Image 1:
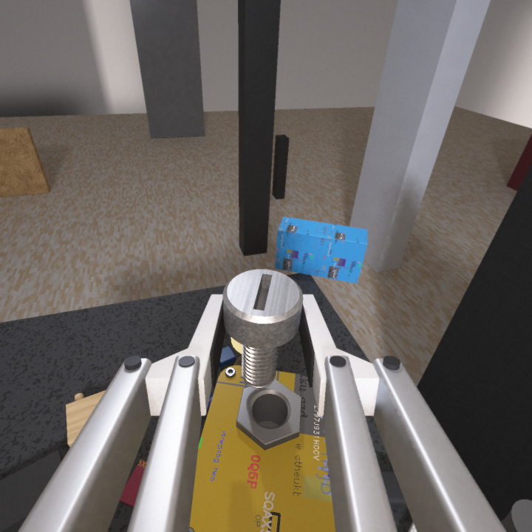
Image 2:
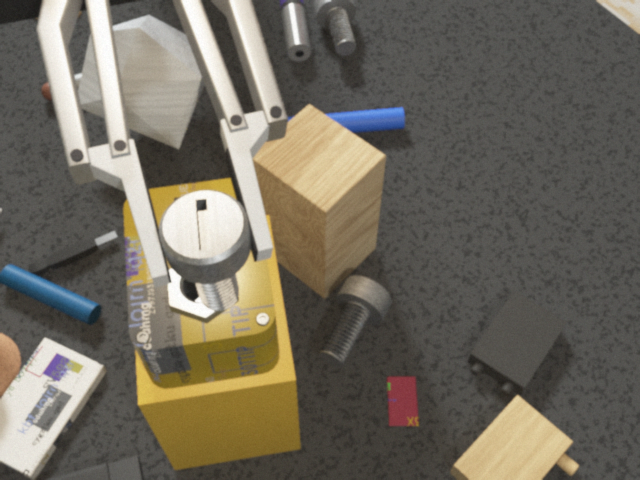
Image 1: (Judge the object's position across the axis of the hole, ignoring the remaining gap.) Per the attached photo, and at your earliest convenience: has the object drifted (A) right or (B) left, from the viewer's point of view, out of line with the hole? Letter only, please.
B

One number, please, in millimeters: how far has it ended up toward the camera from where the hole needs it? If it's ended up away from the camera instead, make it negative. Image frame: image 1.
-11.4 mm
